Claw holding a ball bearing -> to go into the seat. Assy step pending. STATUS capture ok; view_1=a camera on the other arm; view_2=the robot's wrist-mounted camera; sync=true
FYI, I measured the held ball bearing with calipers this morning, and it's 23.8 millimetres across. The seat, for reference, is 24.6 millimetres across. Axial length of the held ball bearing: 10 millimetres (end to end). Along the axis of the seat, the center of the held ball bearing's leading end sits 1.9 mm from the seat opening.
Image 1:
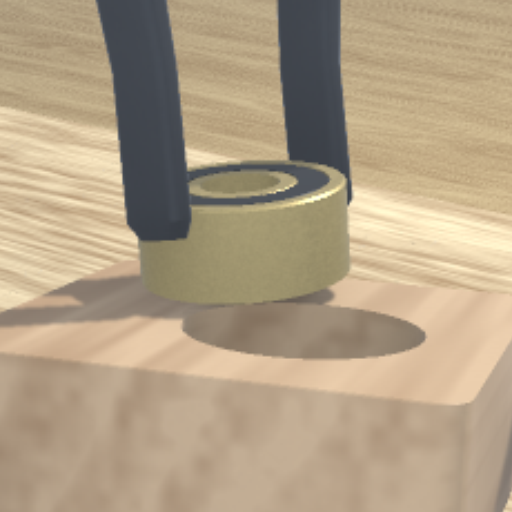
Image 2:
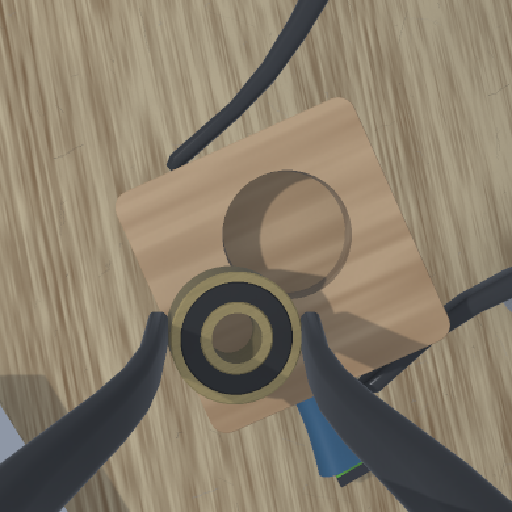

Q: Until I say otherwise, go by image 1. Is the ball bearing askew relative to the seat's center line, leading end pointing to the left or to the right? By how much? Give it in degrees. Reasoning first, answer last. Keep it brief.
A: Leading end at [245, 271]
10 mm back along its center line: [240, 185]
If it were straight, that would be at [249, 183]
The difference has a component of 8.8 px to the left
At about 8.92 px/mm, that's 8.8 / 8.92 = 1.0 mm
Its rear end leans asin(1.0 / 10) = 6° that way, so its leading end points to the right
Answer: Right, 6°

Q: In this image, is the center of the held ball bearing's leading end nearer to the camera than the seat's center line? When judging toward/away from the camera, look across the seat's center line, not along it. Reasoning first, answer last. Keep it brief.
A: Leading end at [245, 271], seat at [303, 329]
Gap along the axis ≈ 1.9 mm
Pushed straight in, it lands at [245, 287]
Its miss has a component of 39.0 px further from the camera
Scale that way ≈ 1.98 px/mm
Offset = 39.0 / 1.98 = 19.7 mm
Answer: No

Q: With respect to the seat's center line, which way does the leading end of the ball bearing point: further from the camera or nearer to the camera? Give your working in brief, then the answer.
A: Leading end at [245, 271]
10 mm back along its center line: [240, 185]
If it were straight, that would be at [249, 183]
The difference has a component of 1.3 px nearer to the camera
At about 1.19 px/mm, that's 1.3 / 1.19 = 1.1 mm
Its rear end leans asin(1.1 / 10) = 6° that way, so its leading end points further from the camera
Answer: Further

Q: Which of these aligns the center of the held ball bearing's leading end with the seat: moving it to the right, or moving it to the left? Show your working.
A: Leading end at [245, 271], seat at [303, 329]
Gap along the axis ≈ 1.9 mm
Pushed straight in, it lands at [245, 287]
Its miss has a component of 59.2 px to the left
Scale that way ≈ 9.35 px/mm
Offset = 59.2 / 9.35 = 6.3 mm
Answer: Right

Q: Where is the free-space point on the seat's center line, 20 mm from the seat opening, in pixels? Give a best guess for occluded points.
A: [311, 130]

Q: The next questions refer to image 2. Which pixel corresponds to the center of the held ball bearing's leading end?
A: [229, 328]

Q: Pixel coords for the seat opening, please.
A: [286, 234]

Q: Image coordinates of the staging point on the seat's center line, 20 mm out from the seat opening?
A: [294, 241]

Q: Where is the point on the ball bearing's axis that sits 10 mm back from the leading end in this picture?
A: [236, 338]

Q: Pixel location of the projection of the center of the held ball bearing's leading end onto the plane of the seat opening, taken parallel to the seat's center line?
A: [229, 327]
